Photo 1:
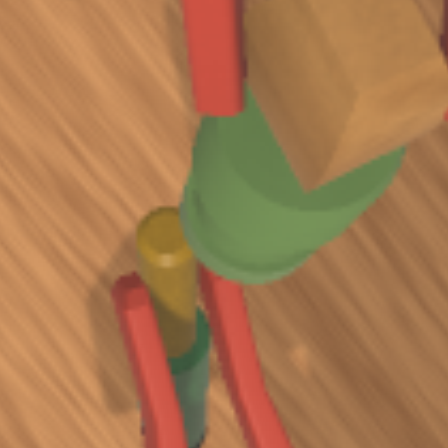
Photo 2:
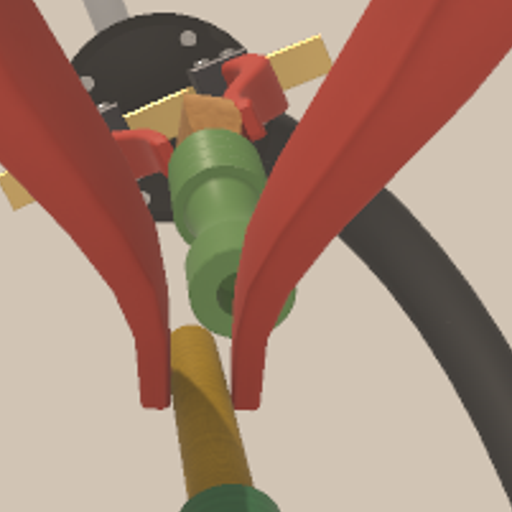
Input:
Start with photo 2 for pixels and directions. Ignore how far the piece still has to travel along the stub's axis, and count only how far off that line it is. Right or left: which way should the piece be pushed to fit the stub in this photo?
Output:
It should be pushed to the left.
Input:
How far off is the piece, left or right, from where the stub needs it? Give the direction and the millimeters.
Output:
9.6 mm right
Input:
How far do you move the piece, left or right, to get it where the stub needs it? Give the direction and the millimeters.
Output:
9.6 mm left
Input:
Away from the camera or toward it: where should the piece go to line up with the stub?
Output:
Away from it
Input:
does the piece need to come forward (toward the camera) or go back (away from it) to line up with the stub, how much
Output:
back, 1.4 mm
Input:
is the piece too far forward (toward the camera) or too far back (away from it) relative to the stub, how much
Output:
too far forward, 1.4 mm
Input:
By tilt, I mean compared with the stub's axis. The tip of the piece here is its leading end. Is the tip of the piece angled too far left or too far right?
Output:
Too far left
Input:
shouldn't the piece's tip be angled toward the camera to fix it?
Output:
yes
